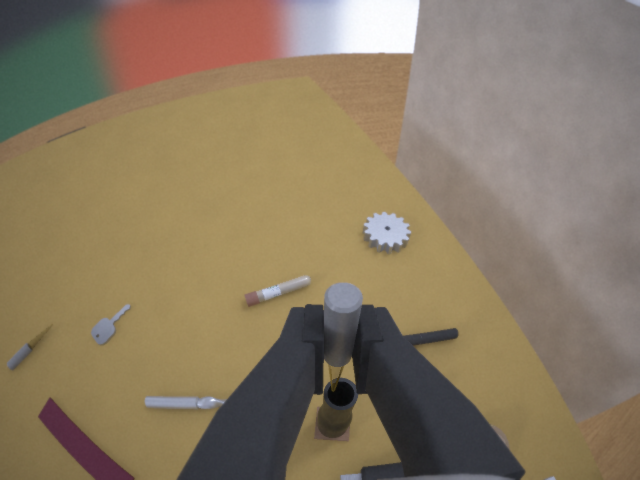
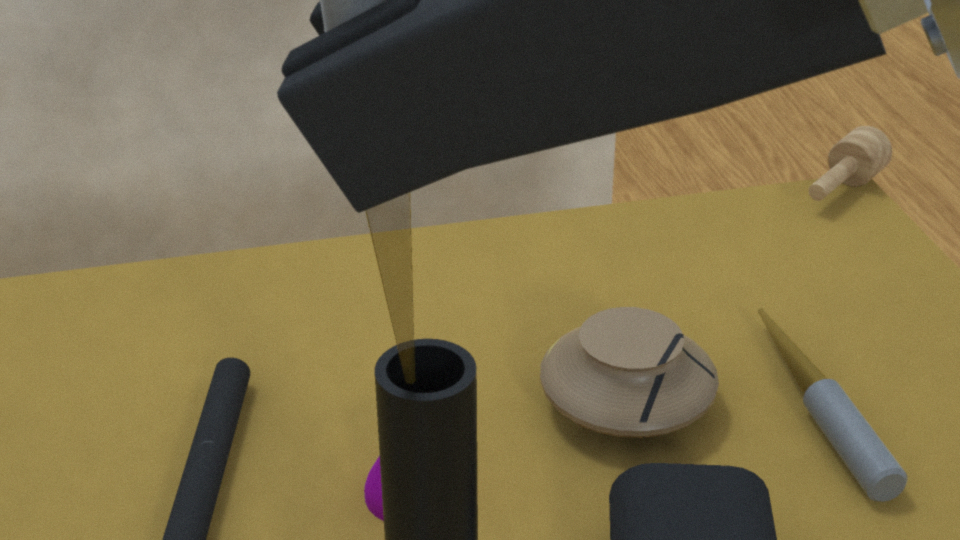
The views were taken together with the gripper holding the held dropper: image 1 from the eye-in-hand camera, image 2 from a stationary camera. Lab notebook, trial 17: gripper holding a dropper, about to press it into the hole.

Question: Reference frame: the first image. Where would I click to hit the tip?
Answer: (333, 389)
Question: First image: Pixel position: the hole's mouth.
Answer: (340, 393)
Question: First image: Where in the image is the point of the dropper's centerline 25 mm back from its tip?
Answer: (335, 370)
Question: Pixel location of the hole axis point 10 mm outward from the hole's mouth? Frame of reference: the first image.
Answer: (342, 388)
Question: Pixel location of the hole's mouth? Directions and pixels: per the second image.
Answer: (425, 368)
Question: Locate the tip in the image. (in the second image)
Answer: (410, 380)
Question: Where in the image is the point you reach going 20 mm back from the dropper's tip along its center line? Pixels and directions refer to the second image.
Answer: (397, 279)
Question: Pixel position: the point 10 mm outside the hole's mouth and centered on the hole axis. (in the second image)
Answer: (423, 319)
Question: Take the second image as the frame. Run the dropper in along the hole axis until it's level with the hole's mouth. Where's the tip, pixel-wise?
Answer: (410, 381)
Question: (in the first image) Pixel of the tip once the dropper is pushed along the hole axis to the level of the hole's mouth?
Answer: (333, 390)
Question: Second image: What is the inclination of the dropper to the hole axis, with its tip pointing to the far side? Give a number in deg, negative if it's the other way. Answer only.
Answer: 0
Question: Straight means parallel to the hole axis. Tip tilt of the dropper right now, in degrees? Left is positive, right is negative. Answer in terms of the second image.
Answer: -4°
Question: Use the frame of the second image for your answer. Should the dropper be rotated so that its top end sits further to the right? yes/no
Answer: yes
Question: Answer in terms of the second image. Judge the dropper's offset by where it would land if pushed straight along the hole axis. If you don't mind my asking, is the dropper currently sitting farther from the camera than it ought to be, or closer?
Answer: closer
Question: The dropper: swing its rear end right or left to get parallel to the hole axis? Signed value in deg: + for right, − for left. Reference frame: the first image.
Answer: 1
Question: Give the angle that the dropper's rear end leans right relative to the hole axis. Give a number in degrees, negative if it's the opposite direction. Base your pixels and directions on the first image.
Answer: -1
